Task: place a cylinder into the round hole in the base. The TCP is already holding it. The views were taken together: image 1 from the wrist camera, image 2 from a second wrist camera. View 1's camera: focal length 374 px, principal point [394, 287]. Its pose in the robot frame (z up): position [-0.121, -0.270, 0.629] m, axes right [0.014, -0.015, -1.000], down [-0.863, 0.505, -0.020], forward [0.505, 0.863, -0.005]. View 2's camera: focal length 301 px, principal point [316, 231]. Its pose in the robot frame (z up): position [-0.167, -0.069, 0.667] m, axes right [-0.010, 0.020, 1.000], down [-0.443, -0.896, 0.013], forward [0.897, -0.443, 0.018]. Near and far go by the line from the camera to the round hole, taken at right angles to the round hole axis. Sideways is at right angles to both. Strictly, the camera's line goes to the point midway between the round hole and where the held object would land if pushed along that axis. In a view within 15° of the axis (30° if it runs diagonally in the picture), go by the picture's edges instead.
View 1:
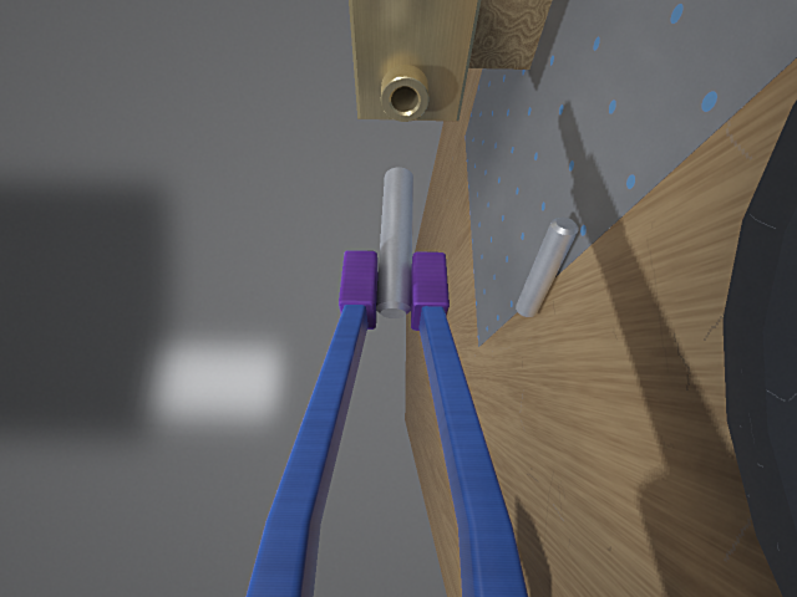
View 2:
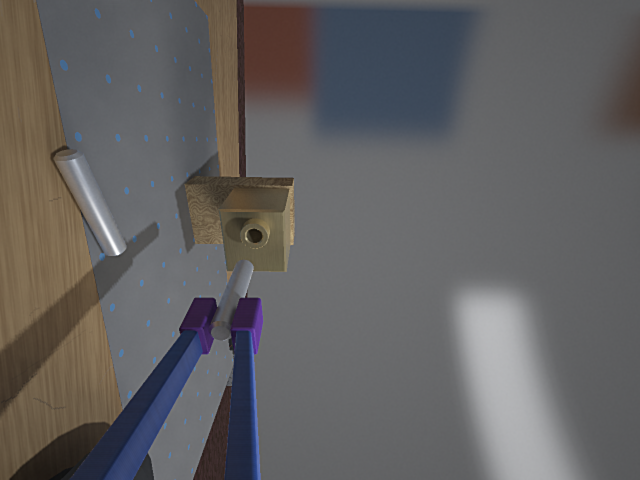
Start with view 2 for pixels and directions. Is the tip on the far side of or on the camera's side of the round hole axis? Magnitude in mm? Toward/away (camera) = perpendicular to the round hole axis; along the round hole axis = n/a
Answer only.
Camera's side, 2 mm
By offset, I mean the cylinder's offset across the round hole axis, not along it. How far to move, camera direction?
2 mm away from the camera.
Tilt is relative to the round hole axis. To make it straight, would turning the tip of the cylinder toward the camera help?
Yes
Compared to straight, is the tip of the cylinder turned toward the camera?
No
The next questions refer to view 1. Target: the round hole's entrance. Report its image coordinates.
[404, 101]
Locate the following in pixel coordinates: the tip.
[399, 175]
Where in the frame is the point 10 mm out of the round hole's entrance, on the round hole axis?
[404, 115]
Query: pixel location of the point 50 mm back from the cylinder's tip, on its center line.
[394, 292]
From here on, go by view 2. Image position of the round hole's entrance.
[254, 236]
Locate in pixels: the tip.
[244, 266]
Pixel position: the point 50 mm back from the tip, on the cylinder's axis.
[224, 322]
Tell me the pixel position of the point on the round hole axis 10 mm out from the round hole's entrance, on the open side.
[251, 242]
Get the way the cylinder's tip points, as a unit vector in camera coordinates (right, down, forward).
[-0.03, -0.40, 0.92]
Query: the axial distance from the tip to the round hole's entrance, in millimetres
43 mm
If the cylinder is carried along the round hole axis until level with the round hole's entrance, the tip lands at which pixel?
[256, 234]
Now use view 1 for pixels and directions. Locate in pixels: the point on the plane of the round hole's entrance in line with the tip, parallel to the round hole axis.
[399, 104]
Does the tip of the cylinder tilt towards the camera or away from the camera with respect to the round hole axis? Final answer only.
Towards
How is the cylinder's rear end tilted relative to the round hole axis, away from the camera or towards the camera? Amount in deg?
Away, 3 deg
